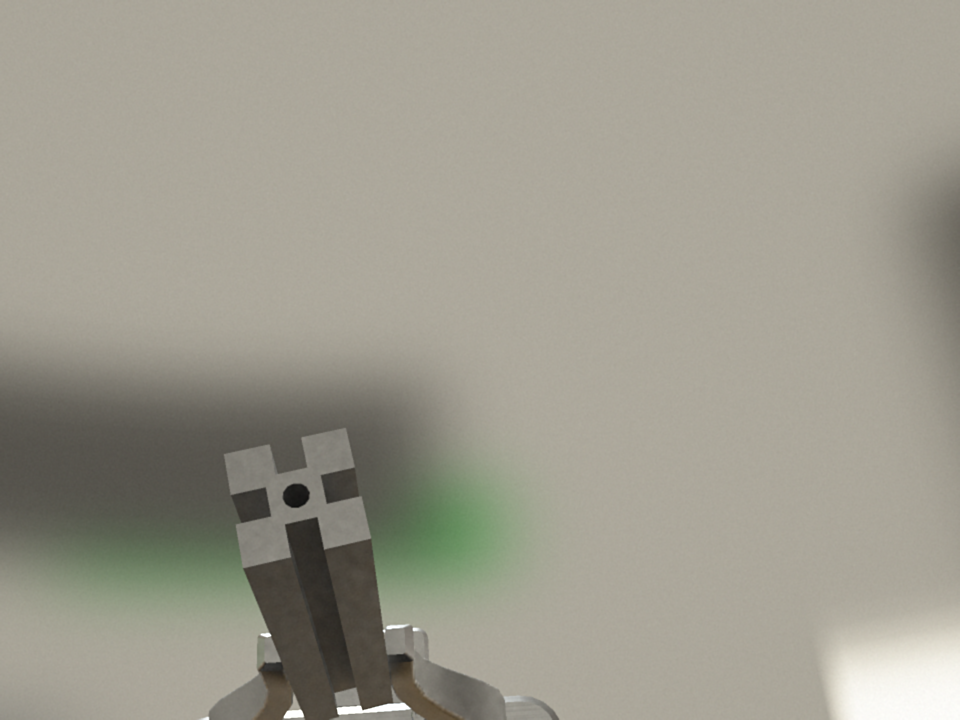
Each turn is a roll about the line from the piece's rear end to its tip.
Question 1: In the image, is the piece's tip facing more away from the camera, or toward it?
Toward
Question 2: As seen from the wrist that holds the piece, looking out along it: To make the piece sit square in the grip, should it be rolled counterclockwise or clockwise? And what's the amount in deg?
Counterclockwise, 10.4°
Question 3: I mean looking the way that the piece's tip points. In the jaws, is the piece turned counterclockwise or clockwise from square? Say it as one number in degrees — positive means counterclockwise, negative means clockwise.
-10.4
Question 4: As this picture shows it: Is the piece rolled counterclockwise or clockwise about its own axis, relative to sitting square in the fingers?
Counterclockwise
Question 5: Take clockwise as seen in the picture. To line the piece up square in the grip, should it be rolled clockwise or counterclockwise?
Clockwise
